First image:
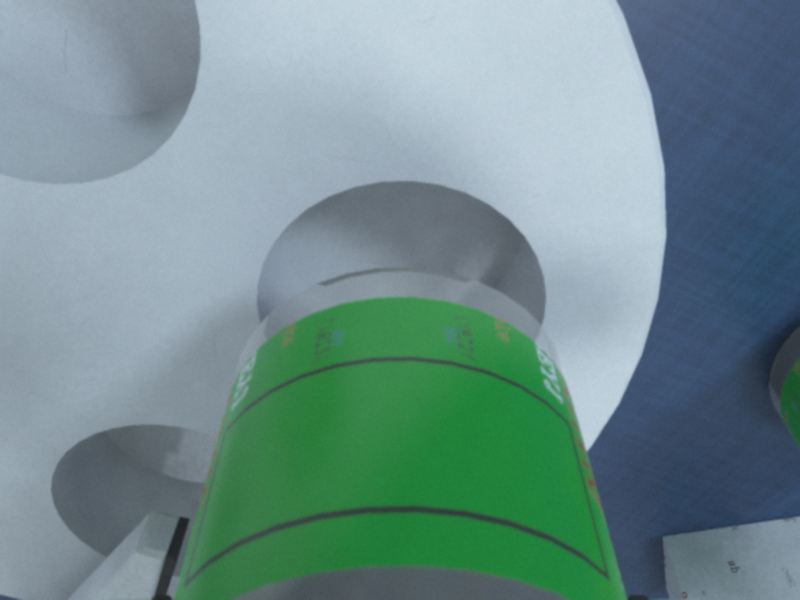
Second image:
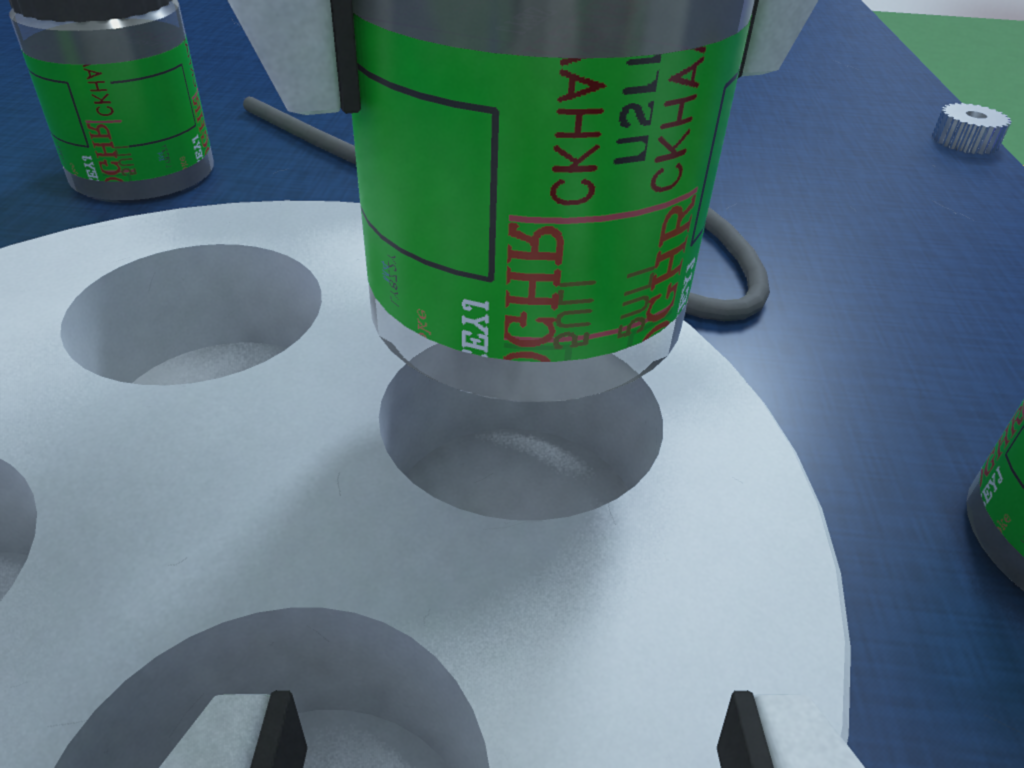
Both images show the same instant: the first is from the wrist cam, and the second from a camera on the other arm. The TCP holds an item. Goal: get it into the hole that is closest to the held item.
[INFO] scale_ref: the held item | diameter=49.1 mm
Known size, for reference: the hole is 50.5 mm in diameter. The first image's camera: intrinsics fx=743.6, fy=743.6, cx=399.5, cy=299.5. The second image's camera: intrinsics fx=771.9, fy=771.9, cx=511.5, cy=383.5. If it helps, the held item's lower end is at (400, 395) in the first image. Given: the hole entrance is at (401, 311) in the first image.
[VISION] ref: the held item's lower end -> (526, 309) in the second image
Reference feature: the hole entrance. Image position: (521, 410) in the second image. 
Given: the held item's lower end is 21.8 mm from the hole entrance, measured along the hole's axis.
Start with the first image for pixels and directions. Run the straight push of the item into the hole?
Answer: Yes. It's lined up and straight, so guide it straight in.
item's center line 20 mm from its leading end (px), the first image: (399, 501)
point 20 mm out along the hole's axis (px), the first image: (401, 388)
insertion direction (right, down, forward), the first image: [0.00, -0.58, 0.81]
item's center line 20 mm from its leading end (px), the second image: (533, 194)
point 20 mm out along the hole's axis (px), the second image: (527, 318)
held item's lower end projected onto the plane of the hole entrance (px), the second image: (520, 410)
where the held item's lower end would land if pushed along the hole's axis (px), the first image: (400, 310)
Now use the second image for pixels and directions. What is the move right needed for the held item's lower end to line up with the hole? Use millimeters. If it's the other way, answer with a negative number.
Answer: 0.3
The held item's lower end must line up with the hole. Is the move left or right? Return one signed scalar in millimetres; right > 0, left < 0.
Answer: 0.3
